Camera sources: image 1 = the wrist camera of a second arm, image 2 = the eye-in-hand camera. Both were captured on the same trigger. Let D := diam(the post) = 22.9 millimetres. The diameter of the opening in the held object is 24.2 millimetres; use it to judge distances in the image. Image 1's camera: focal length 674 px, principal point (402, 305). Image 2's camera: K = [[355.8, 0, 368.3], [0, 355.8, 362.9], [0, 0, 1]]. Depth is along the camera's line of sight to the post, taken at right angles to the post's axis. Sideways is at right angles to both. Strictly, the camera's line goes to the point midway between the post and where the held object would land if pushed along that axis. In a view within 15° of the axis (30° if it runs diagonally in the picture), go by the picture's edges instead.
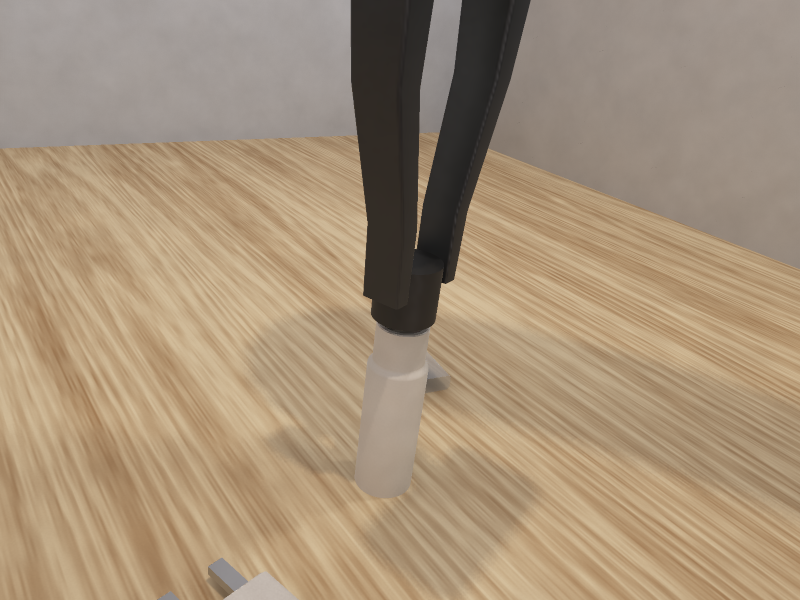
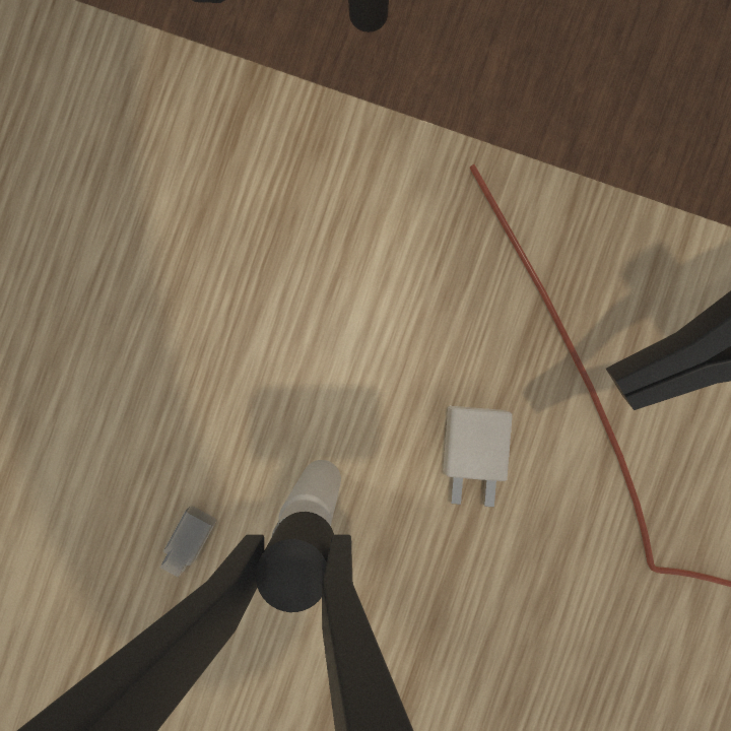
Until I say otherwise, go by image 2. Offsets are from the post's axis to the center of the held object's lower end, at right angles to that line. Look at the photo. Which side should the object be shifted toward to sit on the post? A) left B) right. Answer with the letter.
A
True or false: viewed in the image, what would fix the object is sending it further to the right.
False
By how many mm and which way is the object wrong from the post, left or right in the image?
3.4 mm right
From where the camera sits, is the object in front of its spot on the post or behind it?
in front
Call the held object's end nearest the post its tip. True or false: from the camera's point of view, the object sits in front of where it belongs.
True
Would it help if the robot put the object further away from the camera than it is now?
Yes
